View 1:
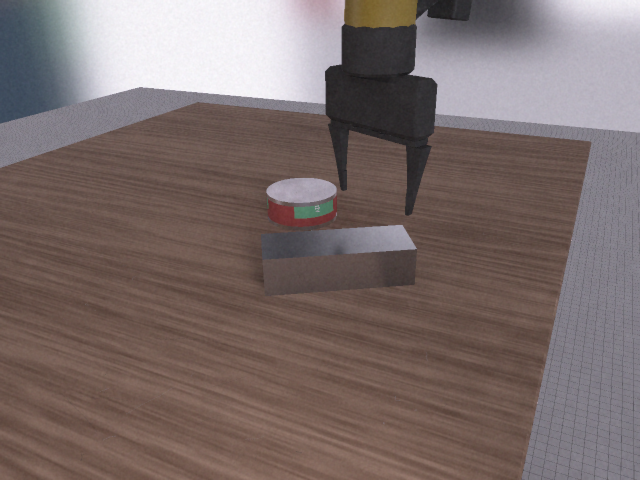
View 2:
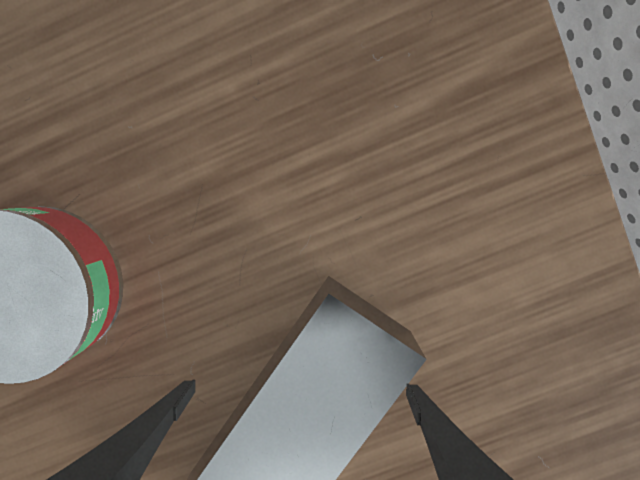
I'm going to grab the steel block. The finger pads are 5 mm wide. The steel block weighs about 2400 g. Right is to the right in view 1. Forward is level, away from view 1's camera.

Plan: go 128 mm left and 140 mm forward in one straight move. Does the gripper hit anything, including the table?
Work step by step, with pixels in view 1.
Path of the gripper's tip: (374, 201) to (257, 159)
Height above the table: 69 mm to 69 mm
Nothing is in the way.
Answer: No.
